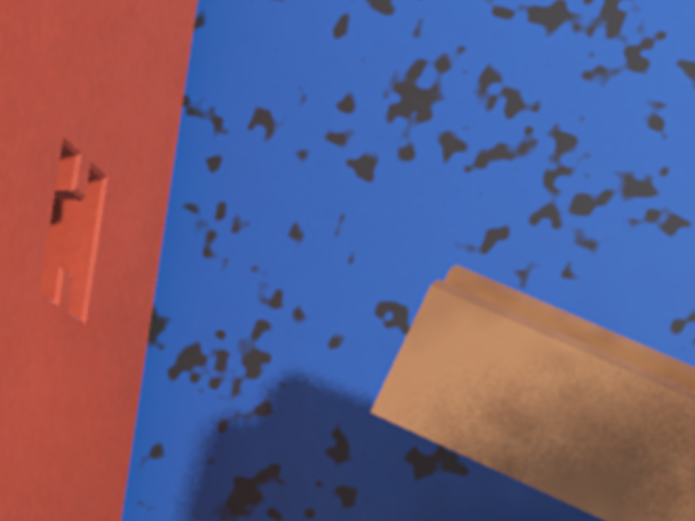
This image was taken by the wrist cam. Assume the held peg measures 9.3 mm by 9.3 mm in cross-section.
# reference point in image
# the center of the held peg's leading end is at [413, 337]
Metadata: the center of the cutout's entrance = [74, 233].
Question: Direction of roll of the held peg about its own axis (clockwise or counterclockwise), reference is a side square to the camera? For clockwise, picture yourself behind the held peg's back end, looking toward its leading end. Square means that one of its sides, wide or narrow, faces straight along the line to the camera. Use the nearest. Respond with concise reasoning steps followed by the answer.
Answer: Across its leading end, its midline runs from [384, 398] to [443, 274]
Square to the camera, that would run from [382, 399] to [445, 273]
So it's rolled about 13° counterclockwise
Answer: counterclockwise
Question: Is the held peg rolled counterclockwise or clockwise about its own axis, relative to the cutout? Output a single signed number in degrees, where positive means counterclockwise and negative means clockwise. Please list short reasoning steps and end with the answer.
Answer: Across its leading end, its midline runs from [384, 398] to [443, 274]
Matched to the cutout, that would run from [381, 399] to [446, 274]
So it's rolled about 21° counterclockwise
Answer: 21
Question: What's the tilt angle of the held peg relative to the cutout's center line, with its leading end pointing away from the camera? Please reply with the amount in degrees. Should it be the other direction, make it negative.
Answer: -4
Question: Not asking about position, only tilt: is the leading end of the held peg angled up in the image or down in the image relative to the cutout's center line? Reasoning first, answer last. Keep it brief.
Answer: Leading end at [413, 337]
10 mm back along its center line: [557, 401]
If it were straight, that would be at [572, 350]
The difference has a component of 52.4 px down in the image
At about 15.35 px/mm, that's 52.4 / 15.35 = 3.4 mm
Its back end leans asin(3.4 / 10) = 20° that way, so its leading end points up in the image
Answer: up
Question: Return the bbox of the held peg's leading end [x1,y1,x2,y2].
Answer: [372, 267, 453, 407]
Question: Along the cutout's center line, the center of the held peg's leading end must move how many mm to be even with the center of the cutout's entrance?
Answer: 24.0 mm
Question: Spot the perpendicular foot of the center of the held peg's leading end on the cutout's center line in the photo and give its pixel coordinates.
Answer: [421, 256]
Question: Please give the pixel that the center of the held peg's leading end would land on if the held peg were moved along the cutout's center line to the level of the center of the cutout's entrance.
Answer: [70, 309]
